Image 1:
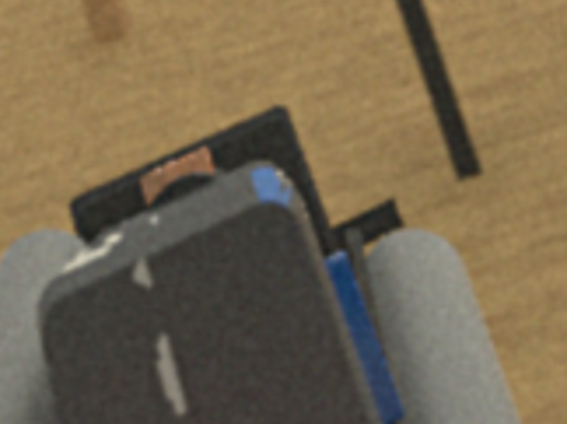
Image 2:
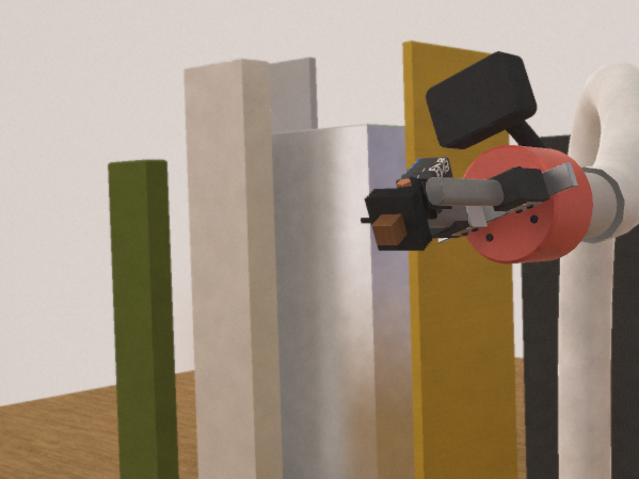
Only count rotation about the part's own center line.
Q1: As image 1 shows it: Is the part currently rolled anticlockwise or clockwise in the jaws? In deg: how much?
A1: anticlockwise, 21°
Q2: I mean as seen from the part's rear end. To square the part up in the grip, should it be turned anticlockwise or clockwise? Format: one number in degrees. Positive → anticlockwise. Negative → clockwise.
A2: -21
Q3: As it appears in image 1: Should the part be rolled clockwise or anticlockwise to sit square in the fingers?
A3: clockwise
